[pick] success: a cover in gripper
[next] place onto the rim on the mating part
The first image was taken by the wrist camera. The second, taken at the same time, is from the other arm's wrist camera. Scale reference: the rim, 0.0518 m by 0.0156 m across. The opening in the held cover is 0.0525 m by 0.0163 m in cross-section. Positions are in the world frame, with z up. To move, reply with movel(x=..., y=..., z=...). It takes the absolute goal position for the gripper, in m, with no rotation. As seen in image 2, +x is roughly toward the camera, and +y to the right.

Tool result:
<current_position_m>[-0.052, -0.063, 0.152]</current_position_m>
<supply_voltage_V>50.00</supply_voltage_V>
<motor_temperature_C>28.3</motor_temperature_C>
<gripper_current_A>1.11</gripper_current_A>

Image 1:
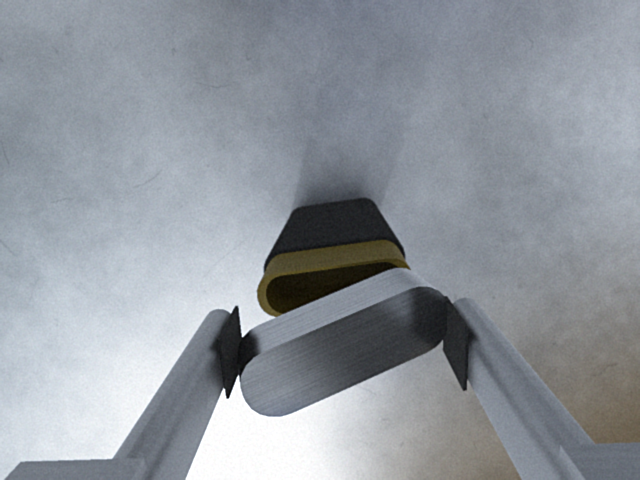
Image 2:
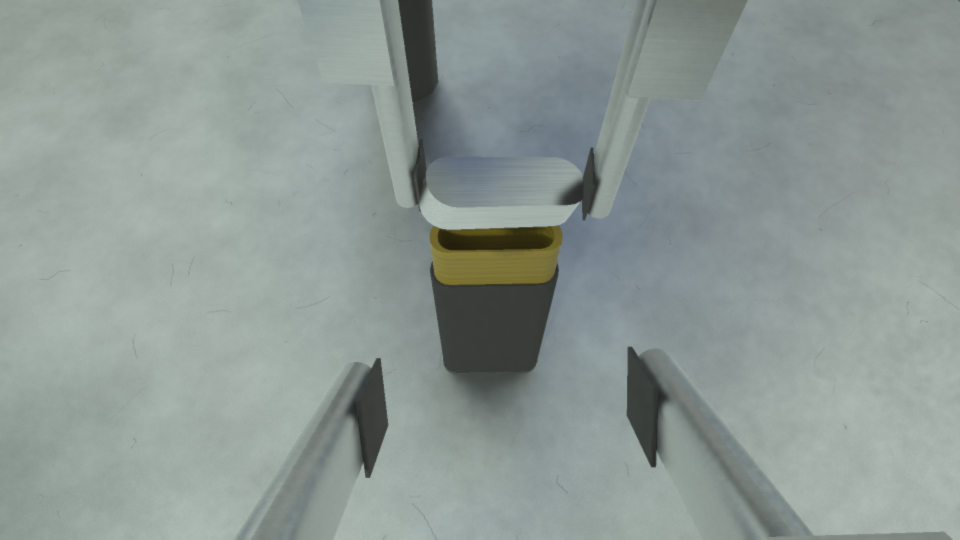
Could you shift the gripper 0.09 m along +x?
movel(x=0.038, y=-0.063, z=0.152)
